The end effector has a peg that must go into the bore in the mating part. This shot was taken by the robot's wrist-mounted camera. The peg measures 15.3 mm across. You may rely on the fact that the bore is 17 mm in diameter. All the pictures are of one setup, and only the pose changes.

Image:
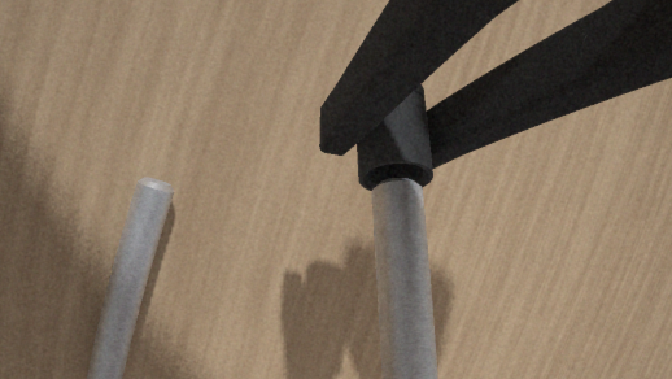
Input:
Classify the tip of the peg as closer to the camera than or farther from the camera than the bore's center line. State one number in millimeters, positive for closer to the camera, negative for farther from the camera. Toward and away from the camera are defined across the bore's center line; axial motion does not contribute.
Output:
0.0
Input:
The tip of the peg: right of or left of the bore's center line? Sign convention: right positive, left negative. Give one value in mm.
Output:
0.0
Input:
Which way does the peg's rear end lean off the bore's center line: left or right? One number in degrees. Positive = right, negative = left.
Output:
0
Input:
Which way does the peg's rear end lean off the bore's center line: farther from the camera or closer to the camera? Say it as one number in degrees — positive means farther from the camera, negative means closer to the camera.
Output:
0

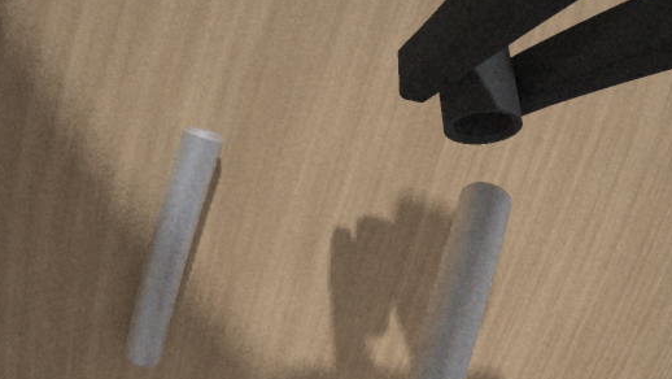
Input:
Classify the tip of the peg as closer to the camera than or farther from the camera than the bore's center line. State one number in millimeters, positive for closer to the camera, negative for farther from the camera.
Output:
-10.6
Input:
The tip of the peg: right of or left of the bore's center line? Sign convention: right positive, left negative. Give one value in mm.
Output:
-0.9
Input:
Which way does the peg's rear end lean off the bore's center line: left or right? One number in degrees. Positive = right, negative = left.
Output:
-20

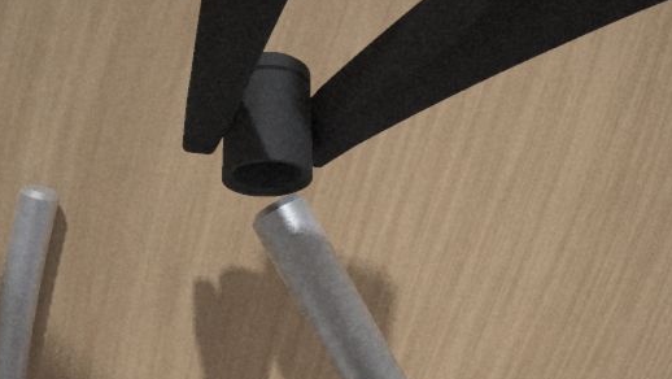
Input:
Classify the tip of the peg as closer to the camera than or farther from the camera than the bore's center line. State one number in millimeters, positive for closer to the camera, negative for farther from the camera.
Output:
-5.9
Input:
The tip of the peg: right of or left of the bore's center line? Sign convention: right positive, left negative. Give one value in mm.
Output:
+1.8
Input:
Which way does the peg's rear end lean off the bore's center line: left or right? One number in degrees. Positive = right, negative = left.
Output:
+29
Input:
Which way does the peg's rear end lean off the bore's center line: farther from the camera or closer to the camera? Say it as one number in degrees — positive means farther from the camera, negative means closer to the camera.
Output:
+15

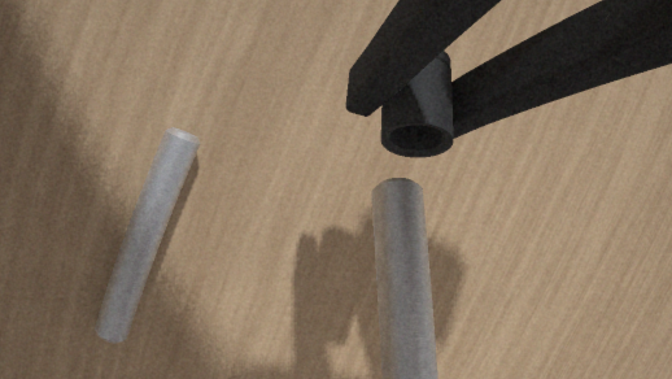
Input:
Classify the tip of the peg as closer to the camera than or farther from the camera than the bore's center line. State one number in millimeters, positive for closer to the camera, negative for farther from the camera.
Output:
+0.8
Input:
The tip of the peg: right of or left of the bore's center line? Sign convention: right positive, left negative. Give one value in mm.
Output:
-6.1
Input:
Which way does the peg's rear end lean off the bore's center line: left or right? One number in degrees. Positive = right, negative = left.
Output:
+5
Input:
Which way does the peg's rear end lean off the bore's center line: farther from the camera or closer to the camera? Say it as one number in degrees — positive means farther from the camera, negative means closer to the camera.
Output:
0

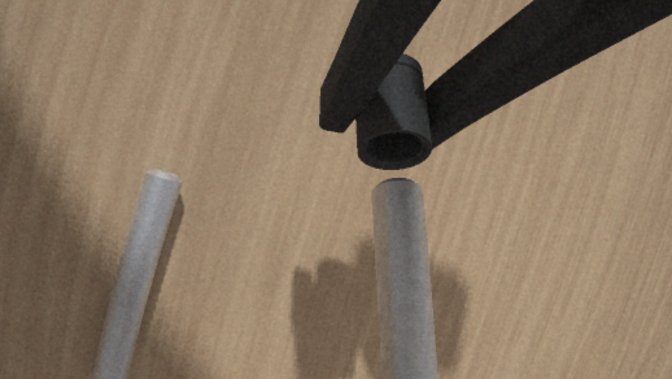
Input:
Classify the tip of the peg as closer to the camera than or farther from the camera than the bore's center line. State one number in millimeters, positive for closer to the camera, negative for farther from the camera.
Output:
-3.5
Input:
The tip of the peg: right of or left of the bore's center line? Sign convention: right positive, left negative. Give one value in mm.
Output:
-0.3
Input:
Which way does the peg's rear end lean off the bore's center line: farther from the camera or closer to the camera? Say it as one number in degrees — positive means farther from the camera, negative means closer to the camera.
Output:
+4

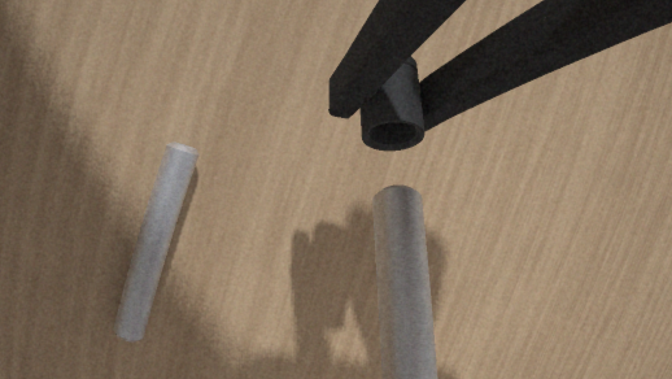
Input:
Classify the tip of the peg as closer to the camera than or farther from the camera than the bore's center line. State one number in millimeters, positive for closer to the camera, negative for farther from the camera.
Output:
+17.3
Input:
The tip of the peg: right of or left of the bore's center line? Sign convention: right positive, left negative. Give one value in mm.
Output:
-0.4
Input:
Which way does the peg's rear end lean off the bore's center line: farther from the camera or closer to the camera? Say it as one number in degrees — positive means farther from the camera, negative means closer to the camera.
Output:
-6

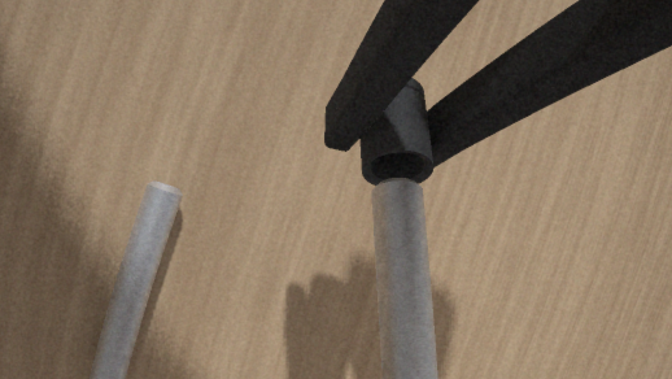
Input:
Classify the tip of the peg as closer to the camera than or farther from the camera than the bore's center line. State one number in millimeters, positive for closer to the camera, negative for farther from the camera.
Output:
+4.5
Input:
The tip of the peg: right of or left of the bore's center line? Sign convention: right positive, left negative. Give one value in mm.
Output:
-0.7
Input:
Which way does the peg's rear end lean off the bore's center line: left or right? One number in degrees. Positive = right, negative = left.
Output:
0
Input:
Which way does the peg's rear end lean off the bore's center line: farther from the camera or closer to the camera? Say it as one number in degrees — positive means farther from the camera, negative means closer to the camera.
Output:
+6

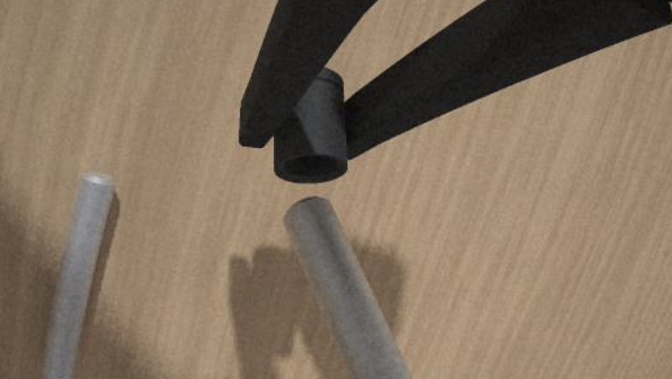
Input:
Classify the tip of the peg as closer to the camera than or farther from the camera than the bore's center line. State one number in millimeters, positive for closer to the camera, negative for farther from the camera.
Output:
+0.7
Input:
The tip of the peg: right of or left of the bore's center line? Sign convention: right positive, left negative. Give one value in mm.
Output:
-2.3
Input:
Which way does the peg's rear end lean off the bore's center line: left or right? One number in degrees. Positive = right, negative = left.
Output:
+20
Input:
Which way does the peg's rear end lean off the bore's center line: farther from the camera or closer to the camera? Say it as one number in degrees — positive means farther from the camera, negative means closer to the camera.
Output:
-5
